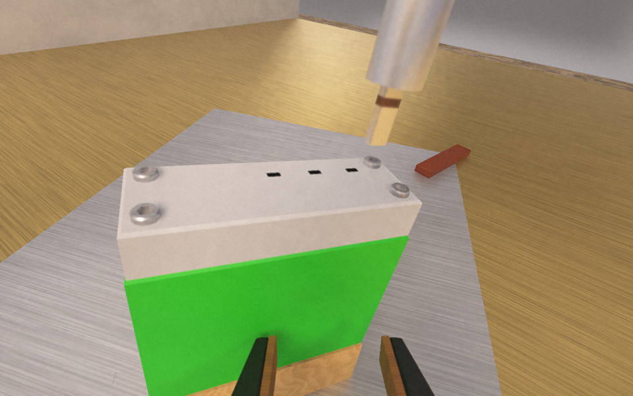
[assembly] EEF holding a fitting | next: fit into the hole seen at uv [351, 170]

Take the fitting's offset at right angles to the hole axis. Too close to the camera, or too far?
Too close.
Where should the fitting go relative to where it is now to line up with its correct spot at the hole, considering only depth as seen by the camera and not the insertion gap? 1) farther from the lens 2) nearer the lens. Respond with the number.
1
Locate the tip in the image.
(374, 143)
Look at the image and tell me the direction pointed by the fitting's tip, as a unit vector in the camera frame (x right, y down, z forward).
[-0.20, 0.84, 0.50]
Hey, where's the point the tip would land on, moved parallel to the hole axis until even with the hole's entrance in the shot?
(338, 261)
